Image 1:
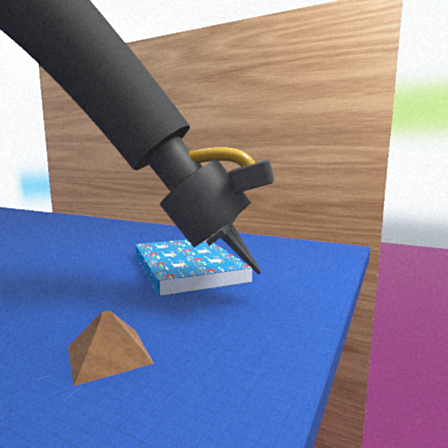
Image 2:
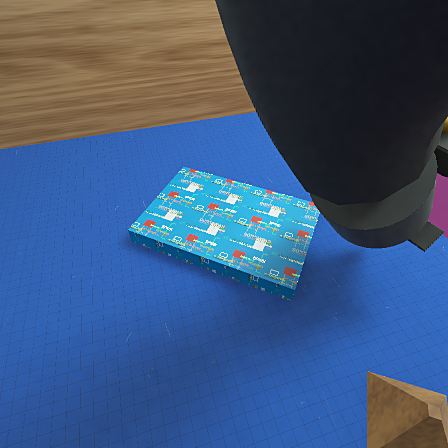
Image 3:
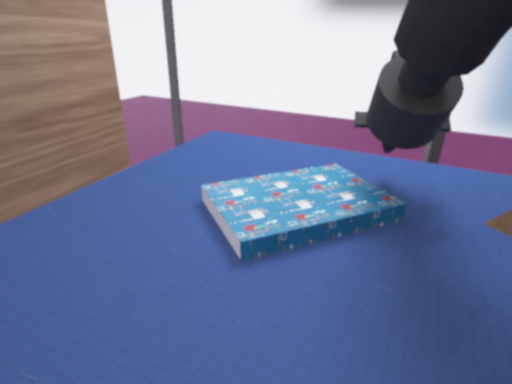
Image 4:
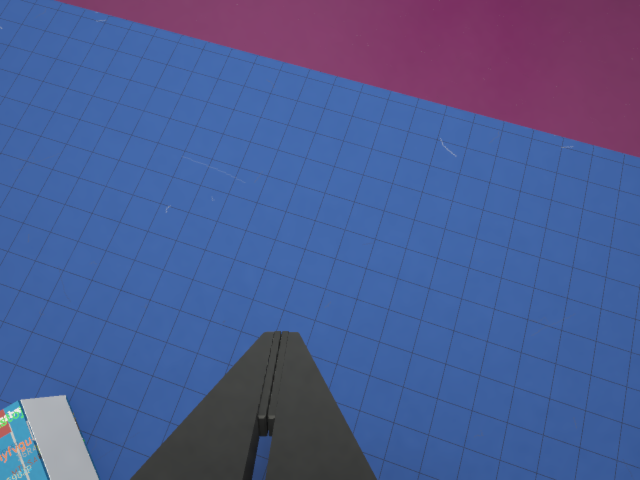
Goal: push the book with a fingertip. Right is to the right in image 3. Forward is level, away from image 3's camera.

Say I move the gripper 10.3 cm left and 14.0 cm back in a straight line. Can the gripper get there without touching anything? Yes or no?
Yes
